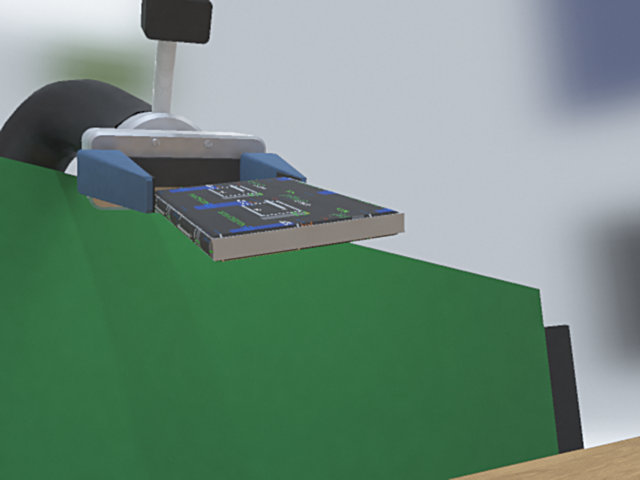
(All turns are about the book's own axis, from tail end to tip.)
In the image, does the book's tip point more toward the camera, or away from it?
toward
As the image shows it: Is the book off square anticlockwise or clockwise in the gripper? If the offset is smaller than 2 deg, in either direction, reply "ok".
anticlockwise
